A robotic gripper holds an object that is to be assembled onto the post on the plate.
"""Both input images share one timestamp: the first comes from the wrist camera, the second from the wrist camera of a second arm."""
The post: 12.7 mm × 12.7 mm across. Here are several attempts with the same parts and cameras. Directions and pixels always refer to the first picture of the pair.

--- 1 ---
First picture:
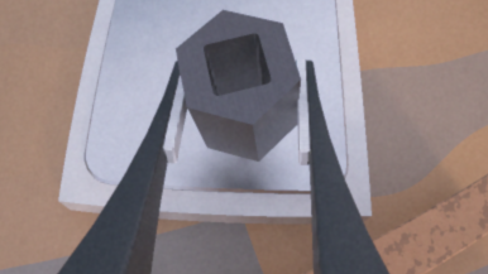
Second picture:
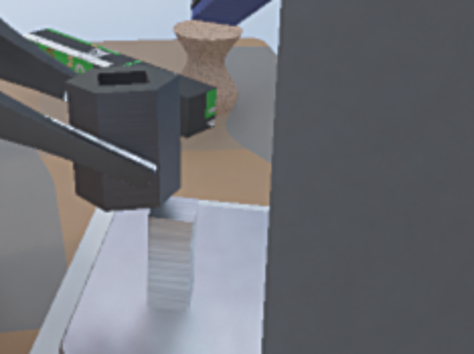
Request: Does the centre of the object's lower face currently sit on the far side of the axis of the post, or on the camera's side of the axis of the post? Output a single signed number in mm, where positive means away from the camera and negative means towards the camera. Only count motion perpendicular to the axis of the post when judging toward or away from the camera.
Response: -13
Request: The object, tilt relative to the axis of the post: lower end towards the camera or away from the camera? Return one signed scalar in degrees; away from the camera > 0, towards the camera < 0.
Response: +4.2
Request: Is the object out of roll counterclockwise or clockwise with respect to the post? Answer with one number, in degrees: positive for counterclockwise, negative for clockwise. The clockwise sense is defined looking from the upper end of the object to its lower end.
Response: +15.4
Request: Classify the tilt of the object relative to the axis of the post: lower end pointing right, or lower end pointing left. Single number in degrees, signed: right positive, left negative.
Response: +4.8
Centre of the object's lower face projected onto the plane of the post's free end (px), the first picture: (245, 117)
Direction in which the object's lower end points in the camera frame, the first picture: [0.00, 0.48, 0.88]

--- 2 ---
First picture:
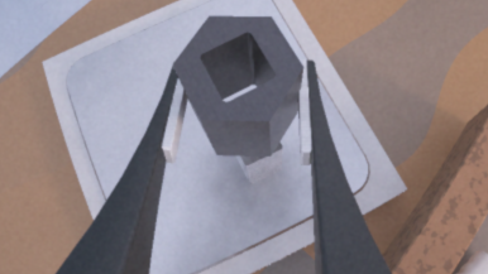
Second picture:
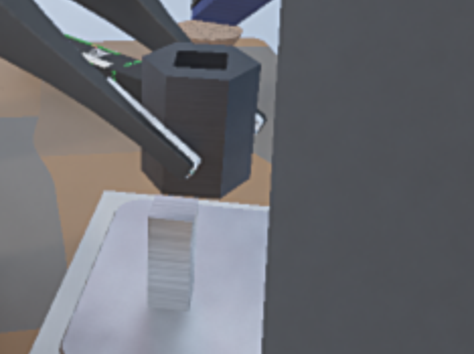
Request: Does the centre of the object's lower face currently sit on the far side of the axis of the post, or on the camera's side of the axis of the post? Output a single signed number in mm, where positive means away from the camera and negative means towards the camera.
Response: +5
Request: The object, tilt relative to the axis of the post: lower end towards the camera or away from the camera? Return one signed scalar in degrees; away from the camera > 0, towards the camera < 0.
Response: 0.0
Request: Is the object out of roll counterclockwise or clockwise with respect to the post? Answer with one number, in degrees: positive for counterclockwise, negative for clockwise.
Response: +2.1
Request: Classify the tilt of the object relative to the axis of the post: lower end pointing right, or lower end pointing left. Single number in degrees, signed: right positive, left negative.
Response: 0.0
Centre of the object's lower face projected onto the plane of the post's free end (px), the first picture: (247, 124)
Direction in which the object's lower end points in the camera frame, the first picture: [-0.01, 0.46, 0.89]
